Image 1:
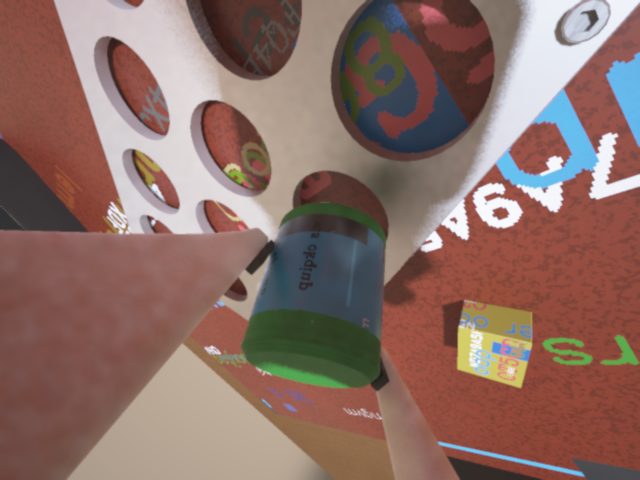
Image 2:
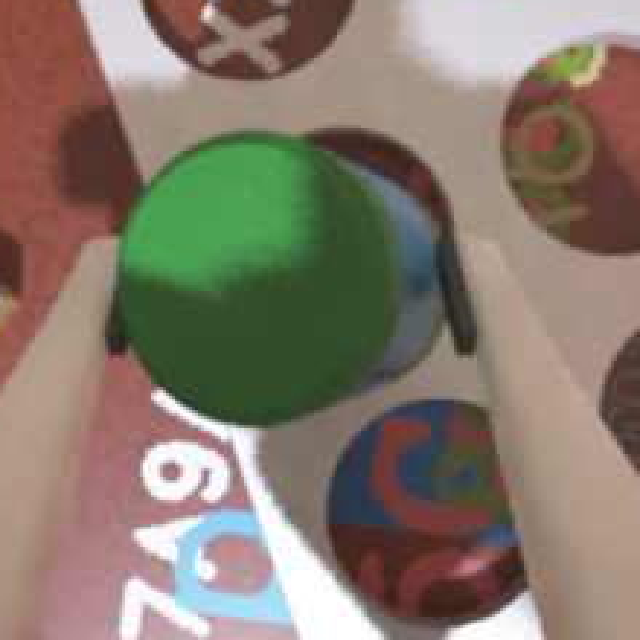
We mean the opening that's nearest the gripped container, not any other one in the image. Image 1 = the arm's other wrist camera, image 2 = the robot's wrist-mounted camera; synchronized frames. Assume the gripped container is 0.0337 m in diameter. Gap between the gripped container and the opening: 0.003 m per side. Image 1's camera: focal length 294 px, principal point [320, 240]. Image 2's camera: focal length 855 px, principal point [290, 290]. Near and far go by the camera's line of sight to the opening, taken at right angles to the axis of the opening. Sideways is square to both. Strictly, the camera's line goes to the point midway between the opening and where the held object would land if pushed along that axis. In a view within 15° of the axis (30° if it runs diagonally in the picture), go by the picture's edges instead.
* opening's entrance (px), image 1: [337, 219]
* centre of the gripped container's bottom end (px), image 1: [332, 234]
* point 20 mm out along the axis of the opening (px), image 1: [311, 252]
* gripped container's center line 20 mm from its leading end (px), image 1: [322, 290]
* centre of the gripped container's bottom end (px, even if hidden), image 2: [347, 284]
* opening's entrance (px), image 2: [342, 238]
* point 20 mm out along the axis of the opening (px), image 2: [350, 225]
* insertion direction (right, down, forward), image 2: [0.00, 0.04, 1.00]
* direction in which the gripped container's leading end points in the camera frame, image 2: [0.36, 0.01, 0.93]
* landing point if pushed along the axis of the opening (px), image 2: [341, 288]
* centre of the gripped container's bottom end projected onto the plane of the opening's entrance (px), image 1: [351, 208]
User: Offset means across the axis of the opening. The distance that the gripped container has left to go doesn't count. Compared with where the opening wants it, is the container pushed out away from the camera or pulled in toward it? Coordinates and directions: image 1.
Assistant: Pulled in
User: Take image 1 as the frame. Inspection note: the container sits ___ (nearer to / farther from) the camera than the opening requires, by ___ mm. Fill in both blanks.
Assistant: Nearer to, 8.4 mm
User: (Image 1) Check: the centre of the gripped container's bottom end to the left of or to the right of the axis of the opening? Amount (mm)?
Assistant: 1.9 mm right
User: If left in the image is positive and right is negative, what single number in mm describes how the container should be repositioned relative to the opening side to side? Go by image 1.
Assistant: +1.9 mm
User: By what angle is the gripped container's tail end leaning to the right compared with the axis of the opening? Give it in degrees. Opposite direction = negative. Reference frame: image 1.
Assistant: 21
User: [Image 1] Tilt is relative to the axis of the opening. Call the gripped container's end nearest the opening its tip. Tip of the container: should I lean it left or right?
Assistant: Right.
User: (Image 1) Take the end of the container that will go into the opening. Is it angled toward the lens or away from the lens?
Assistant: Toward the lens
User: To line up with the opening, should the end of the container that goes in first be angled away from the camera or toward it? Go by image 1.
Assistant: away
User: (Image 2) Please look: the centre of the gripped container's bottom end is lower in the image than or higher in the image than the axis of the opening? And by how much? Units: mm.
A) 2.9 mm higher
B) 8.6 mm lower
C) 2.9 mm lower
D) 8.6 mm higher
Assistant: B
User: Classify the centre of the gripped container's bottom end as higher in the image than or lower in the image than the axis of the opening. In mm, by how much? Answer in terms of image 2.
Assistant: 8.6 mm lower
